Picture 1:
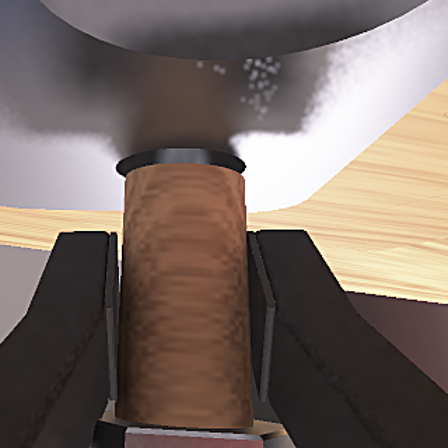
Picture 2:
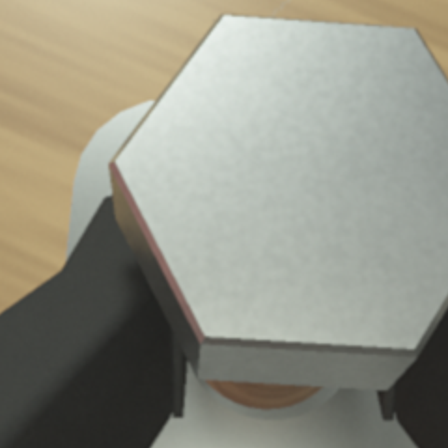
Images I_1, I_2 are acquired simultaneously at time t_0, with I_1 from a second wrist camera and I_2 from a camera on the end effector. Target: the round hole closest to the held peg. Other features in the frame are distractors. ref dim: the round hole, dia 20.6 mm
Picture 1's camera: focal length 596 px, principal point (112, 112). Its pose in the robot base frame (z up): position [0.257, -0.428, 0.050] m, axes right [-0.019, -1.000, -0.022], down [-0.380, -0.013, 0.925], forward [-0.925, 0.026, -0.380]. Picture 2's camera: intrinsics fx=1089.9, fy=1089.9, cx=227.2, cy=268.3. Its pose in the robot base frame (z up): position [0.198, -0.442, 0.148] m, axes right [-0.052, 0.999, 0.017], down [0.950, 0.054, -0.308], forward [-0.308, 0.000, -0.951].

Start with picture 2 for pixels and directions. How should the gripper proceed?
It's lined up and straight, so guide it straight in.
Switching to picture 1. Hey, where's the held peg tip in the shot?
(184, 180)
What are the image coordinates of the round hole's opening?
(180, 169)
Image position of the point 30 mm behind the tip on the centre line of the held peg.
(183, 389)
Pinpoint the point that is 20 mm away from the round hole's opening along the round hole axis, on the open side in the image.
(183, 300)
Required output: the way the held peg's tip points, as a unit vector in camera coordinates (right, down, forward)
[0.05, -0.92, 0.38]
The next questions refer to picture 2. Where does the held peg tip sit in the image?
(266, 330)
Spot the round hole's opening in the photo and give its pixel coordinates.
(270, 333)
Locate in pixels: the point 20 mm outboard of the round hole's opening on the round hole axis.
(281, 284)
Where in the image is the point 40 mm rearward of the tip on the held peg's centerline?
(305, 206)
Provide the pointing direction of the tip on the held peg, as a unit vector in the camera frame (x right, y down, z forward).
[-0.05, 0.31, 0.95]
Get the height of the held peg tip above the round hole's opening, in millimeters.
1.9 mm
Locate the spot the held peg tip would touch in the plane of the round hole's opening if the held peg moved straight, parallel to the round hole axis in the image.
(265, 334)
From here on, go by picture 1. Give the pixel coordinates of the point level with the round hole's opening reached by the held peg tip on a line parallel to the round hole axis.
(184, 168)
